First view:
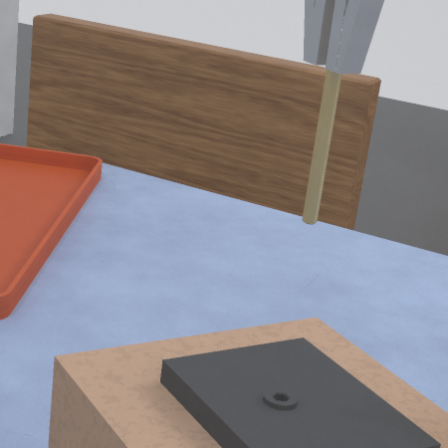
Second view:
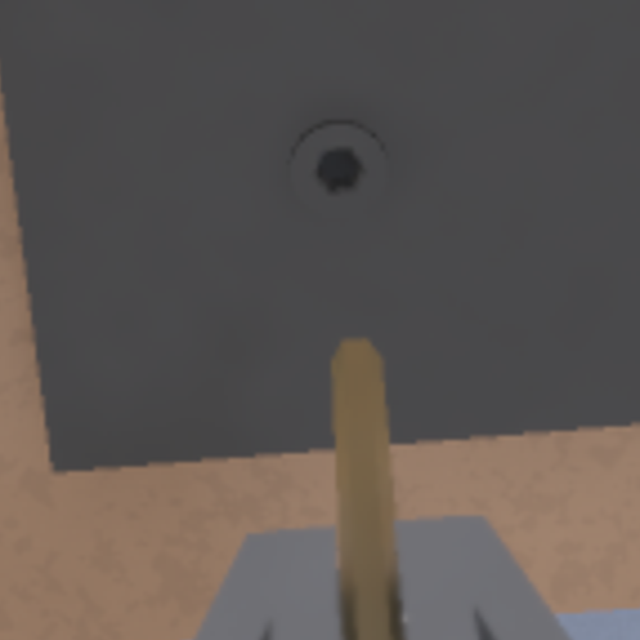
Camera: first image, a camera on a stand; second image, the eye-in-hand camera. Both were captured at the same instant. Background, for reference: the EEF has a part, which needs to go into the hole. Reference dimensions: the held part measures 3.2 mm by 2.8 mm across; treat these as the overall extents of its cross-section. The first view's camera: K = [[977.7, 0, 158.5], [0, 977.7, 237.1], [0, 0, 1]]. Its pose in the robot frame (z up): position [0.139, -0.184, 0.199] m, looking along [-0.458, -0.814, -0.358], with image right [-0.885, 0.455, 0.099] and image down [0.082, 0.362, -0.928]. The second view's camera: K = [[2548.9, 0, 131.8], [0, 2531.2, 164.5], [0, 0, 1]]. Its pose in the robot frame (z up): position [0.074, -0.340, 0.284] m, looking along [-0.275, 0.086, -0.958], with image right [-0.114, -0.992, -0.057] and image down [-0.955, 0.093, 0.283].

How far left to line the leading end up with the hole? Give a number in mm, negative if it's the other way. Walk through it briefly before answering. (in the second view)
Leading end at (356, 358), hole at (339, 170)
Gap along the axis ≈ 42.3 mm
Pushed straight in, it lands at (341, 171)
Its miss has a component of 2.8 px right
Scale that way ≈ 12.58 px/mm
Offset = 2.8 / 12.58 = 0.2 mm
So: 0.2

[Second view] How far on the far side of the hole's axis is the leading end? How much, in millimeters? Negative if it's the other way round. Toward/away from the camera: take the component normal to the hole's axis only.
0.0
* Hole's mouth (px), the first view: (280, 396)
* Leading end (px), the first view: (309, 222)
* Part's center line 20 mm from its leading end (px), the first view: (324, 131)
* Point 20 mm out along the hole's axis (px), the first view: (294, 317)
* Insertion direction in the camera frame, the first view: [-0.10, 0.93, 0.36]
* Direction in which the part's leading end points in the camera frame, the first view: [-0.10, 0.93, 0.36]
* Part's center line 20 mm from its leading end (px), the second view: (364, 483)
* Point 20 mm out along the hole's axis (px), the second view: (344, 249)
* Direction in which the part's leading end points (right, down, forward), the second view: [0.06, -0.28, 0.96]
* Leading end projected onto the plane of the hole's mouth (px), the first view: (280, 396)
